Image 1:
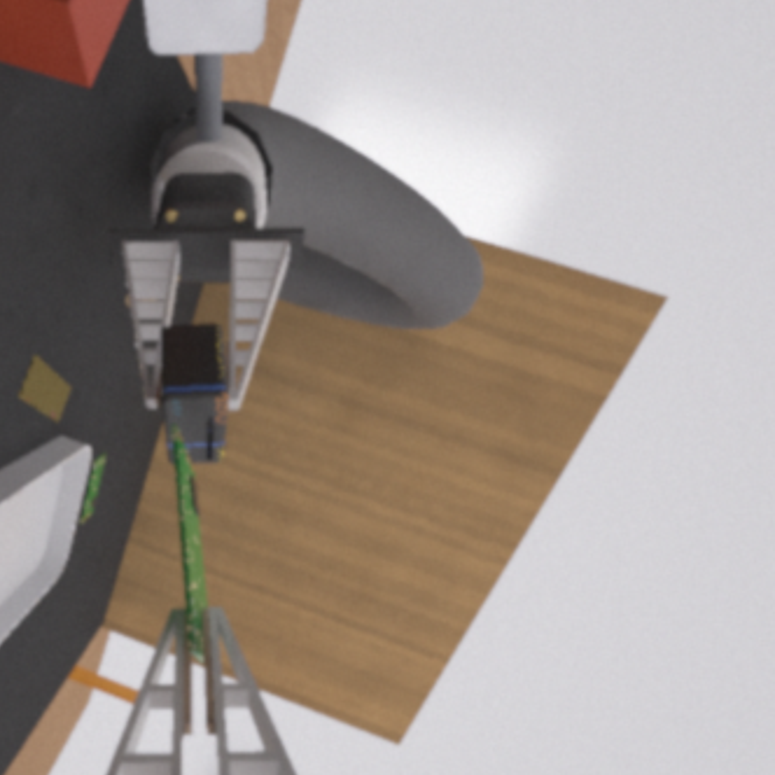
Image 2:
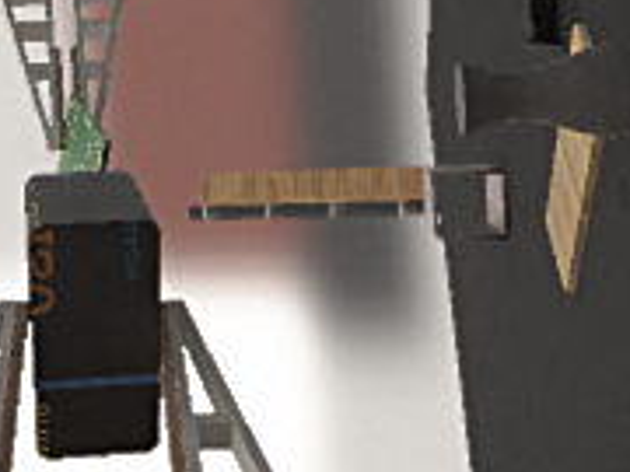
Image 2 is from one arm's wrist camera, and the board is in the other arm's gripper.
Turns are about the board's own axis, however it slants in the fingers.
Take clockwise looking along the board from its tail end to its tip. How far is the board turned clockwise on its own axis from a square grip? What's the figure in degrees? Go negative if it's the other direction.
-11
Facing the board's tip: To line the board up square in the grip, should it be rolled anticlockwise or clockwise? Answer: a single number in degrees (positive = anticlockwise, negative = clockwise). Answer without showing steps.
11
